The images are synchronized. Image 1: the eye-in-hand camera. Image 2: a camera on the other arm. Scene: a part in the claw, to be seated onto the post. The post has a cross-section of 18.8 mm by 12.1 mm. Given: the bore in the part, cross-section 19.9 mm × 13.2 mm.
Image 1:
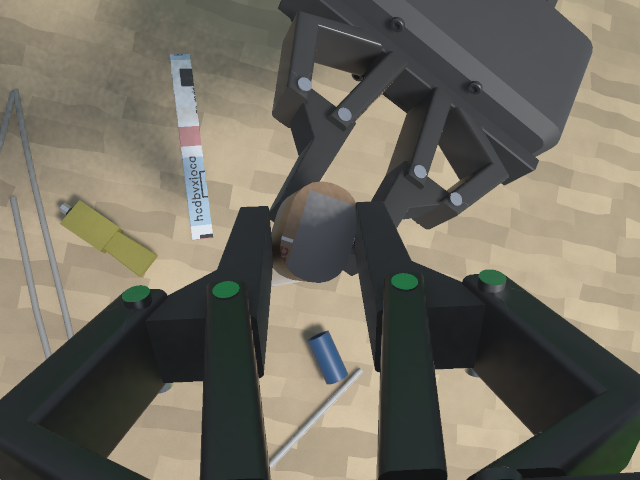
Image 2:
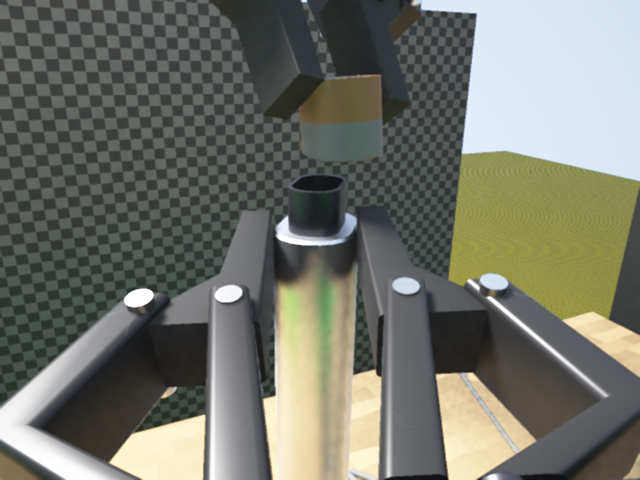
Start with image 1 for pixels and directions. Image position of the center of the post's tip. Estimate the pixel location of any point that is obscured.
(325, 234)

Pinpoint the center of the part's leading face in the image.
(302, 236)

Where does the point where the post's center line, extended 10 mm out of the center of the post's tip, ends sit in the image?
(334, 230)

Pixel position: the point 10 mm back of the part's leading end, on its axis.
(312, 233)

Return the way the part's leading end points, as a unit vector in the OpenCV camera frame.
[-0.28, 0.07, 0.96]

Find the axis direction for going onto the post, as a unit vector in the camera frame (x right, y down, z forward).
[-0.22, 0.12, 0.97]

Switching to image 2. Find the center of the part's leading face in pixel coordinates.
(341, 153)

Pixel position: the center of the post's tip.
(318, 182)

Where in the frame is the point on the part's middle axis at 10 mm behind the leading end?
(339, 111)

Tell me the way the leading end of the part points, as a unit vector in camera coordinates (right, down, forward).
[0.07, 0.95, 0.32]

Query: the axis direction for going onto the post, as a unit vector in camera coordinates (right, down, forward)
[-0.02, 0.95, 0.33]

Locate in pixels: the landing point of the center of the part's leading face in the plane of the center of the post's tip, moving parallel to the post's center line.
(341, 177)

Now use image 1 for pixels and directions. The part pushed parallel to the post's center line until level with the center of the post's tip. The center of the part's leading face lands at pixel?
(298, 238)

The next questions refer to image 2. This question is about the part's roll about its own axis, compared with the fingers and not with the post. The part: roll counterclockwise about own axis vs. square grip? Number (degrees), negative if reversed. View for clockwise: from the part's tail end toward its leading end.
-19

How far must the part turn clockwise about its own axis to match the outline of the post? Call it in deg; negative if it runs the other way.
31

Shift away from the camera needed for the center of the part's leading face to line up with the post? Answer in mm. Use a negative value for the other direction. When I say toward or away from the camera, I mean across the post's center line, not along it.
-5.5

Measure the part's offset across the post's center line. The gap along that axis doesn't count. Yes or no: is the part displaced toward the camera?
No
